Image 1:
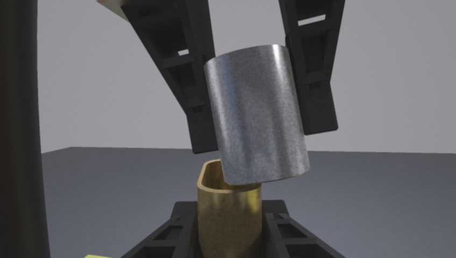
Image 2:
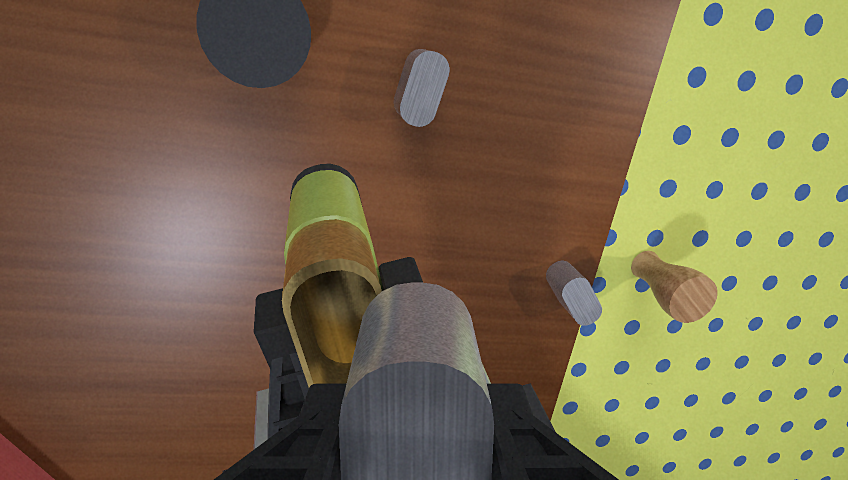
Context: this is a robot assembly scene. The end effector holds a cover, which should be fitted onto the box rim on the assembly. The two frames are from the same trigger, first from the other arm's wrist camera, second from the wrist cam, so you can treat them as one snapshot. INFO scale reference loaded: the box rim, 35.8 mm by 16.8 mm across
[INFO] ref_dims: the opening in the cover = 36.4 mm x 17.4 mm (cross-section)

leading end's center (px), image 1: (269, 168)
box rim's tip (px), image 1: (229, 172)
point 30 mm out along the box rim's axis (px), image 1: (227, 68)
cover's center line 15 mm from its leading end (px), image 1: (259, 112)
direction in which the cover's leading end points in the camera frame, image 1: [0.18, 0.98, -0.02]
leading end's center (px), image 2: (416, 381)
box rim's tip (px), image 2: (347, 349)
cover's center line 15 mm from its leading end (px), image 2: (416, 435)
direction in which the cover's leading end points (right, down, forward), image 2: [-0.01, -0.28, 0.96]
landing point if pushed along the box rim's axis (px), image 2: (413, 371)
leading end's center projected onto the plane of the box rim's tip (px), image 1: (269, 180)
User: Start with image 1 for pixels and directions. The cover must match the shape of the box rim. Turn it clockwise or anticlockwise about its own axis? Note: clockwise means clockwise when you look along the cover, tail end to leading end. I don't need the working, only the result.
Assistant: anticlockwise
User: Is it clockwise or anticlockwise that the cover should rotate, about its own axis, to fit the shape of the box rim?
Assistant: anticlockwise
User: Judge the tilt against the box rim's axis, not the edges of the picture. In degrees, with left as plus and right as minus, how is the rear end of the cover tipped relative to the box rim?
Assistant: +10°
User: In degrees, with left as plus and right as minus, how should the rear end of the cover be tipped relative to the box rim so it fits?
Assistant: -10°
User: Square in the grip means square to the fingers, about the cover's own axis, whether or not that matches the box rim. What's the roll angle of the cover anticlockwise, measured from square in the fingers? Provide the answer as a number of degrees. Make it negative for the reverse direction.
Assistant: 0
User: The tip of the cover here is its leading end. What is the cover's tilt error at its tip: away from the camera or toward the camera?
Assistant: The tip is off by 7° toward the camera.
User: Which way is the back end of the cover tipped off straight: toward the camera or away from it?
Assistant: The back end is tipped away from the camera.
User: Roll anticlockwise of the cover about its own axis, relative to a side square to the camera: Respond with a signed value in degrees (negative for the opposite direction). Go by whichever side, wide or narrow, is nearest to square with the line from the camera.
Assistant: -5
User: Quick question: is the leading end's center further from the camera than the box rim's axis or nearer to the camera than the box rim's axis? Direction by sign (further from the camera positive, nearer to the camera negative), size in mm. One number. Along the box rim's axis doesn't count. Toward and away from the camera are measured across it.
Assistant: -7.6
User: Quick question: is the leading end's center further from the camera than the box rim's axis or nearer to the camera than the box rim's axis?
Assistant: nearer
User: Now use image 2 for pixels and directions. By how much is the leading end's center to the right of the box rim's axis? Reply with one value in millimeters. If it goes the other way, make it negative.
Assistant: +11.0
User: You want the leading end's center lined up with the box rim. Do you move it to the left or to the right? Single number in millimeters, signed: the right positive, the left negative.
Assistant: -11.0
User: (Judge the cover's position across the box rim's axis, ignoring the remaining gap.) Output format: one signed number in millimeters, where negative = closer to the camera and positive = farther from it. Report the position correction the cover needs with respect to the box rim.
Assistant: -7.9
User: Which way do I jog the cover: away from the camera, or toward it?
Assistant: toward
